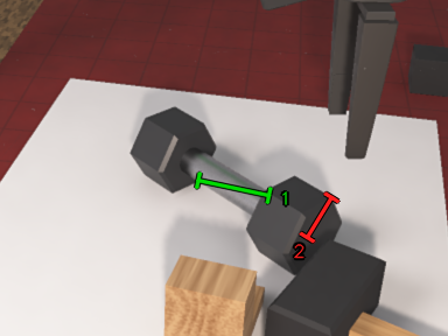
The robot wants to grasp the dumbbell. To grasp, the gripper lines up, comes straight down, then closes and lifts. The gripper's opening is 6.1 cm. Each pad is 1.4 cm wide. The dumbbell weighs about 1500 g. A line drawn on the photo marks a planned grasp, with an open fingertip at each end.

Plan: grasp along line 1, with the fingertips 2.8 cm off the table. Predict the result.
A finger hits the dumbbell on the way in.
